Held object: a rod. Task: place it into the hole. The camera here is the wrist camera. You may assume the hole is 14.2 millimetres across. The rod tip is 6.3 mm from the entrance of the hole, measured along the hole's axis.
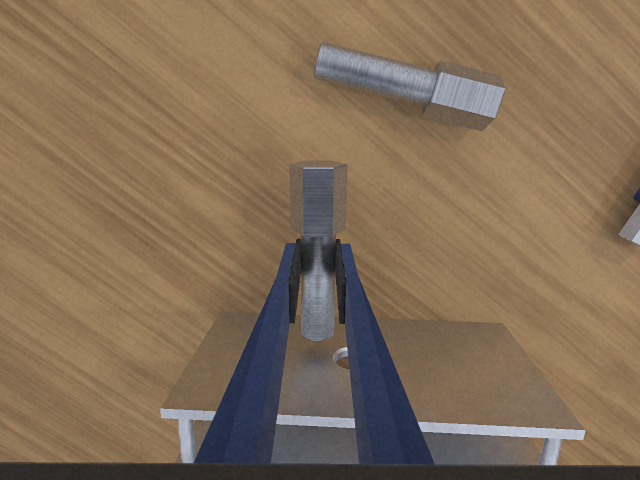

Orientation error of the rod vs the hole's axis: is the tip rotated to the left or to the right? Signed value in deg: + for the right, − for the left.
0
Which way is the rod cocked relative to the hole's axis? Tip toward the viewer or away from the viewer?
away
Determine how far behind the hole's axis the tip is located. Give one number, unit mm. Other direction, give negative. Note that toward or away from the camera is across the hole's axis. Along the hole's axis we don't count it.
7.2
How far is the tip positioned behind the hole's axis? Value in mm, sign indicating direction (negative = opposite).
7.2
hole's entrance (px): [353, 357]
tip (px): [317, 332]
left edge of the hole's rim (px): [335, 357]
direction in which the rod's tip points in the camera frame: [-0.01, 0.95, 0.32]
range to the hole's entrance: 17.0 cm
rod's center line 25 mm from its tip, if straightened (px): [318, 276]
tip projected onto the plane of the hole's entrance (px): [317, 346]
